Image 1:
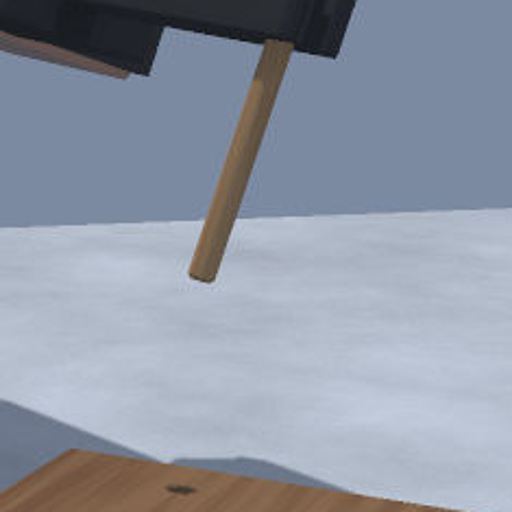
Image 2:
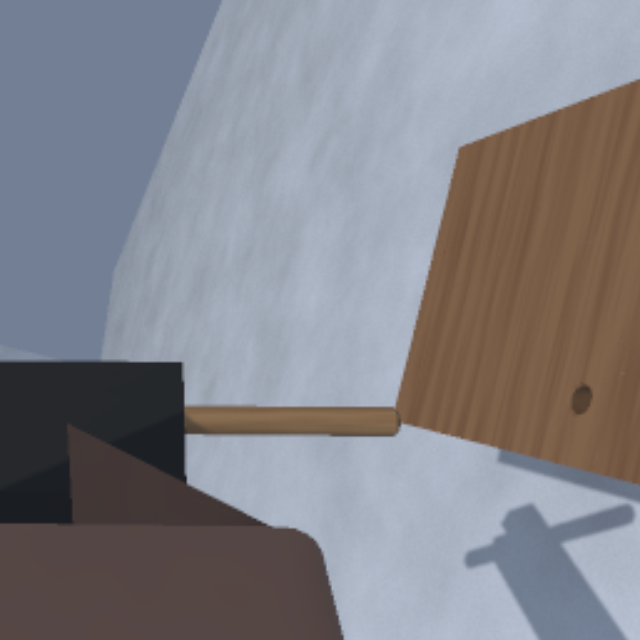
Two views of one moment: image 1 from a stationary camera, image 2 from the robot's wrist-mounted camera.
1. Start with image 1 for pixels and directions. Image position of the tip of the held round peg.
(199, 281)

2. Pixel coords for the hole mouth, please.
(182, 488)

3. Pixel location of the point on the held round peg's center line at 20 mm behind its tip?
(241, 156)

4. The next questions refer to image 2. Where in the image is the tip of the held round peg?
(397, 422)

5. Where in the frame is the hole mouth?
(579, 399)

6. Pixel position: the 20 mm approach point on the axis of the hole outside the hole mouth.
(467, 368)

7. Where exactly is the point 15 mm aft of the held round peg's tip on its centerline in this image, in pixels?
(295, 421)

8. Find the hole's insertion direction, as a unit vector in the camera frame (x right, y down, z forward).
[0.95, 0.25, 0.18]

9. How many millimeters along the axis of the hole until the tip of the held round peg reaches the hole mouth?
30 mm

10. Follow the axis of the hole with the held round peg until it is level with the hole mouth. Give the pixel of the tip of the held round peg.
(574, 467)

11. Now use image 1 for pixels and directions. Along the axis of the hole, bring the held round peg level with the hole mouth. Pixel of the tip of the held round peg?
(191, 467)

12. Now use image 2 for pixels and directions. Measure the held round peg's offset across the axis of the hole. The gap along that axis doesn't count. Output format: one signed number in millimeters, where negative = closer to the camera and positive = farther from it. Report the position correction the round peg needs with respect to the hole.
3

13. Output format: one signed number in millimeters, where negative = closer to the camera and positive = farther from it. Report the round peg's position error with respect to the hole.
-3

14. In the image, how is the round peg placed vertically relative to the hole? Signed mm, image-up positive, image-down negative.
-10 mm

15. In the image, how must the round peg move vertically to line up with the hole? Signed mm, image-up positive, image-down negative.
+10 mm

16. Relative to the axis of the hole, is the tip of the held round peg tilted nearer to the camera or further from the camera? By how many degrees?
nearer, 11°

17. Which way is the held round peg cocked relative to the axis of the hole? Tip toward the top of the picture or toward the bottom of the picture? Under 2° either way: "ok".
up

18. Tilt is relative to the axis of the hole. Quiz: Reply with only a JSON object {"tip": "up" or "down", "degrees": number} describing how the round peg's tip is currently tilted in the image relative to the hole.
{"tip": "up", "degrees": 15}
